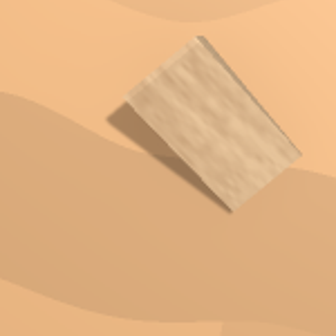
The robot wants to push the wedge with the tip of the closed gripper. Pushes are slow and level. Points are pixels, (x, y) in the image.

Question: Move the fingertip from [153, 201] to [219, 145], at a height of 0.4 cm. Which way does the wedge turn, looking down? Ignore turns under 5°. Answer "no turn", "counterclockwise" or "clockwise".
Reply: counterclockwise
